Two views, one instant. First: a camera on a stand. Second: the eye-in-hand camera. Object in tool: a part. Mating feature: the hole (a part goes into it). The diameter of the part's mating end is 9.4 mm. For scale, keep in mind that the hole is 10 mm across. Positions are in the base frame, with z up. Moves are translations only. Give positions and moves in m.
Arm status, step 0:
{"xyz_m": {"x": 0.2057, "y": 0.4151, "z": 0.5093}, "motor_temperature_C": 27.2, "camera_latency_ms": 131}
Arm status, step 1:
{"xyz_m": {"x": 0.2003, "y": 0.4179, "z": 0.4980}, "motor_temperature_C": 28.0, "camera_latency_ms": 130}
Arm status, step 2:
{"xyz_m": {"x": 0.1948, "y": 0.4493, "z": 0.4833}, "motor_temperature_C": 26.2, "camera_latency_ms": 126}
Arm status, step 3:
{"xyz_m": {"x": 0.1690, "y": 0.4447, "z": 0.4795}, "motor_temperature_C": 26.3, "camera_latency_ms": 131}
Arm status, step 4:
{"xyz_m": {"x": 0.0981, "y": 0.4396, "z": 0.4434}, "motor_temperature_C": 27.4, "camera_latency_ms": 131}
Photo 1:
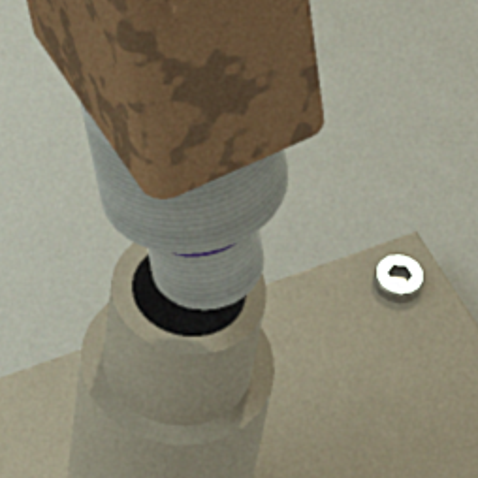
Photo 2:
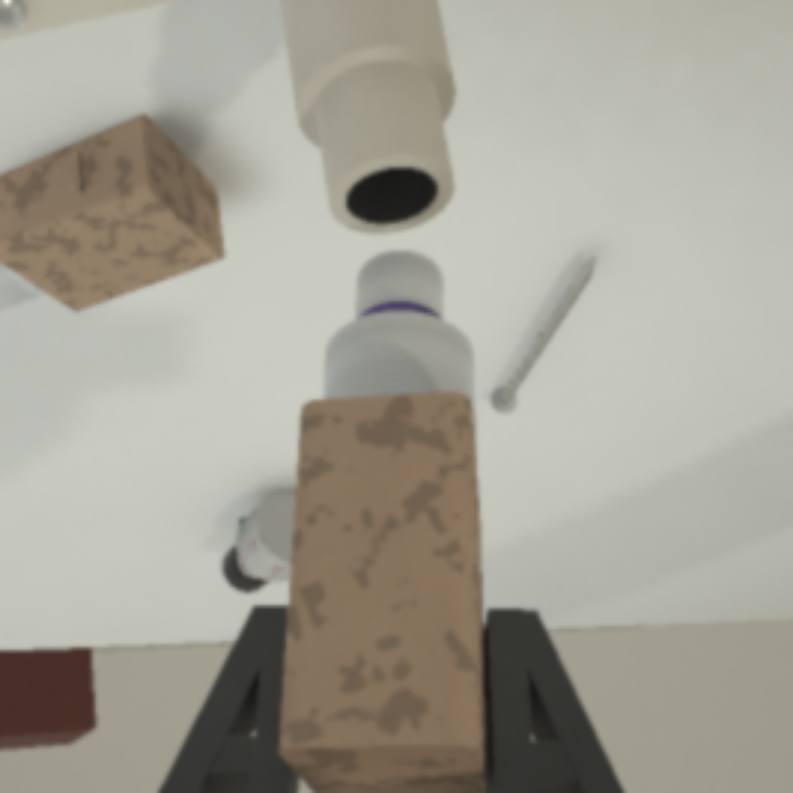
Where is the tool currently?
{"x": 0.0981, "y": 0.4396, "z": 0.4434}
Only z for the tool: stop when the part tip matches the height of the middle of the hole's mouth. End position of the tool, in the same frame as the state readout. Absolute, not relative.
{"x": 0.0981, "y": 0.4396, "z": 0.4355}
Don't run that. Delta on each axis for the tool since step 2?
{"x": -0.0967, "y": -0.0097, "z": -0.0399}
